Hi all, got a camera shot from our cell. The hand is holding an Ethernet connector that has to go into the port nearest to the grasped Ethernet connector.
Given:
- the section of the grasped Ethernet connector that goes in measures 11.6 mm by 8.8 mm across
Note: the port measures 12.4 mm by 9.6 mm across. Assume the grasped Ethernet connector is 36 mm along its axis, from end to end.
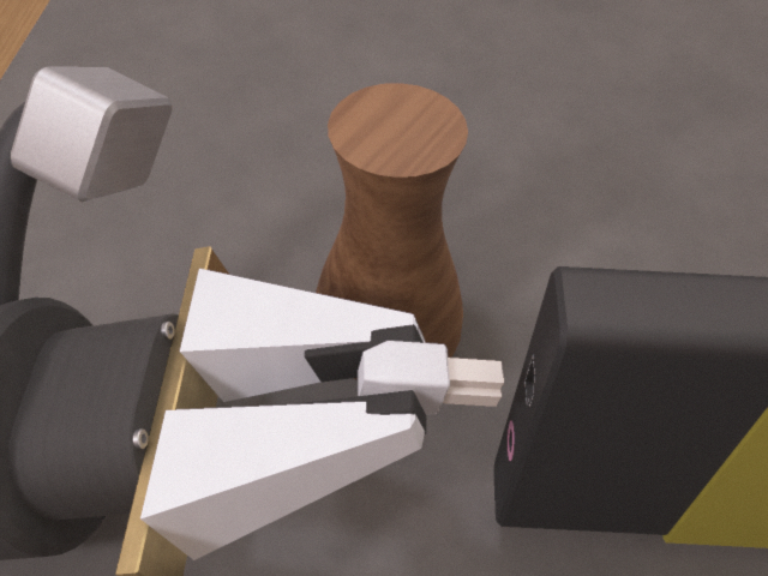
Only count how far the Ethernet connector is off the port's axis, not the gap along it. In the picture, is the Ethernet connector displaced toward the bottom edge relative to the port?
Yes
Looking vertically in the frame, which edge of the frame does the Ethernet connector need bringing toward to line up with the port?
The top edge
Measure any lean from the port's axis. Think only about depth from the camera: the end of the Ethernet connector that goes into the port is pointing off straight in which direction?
Away from the camera
